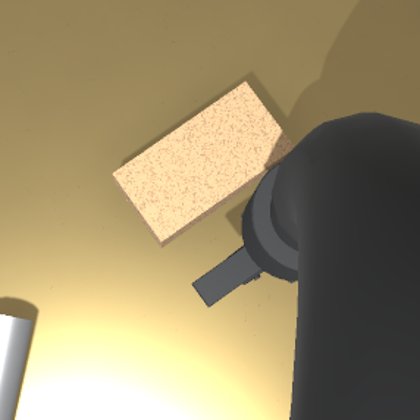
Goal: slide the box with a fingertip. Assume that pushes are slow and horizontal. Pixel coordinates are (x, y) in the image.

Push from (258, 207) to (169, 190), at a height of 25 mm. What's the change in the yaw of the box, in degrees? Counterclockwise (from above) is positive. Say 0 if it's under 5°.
-23
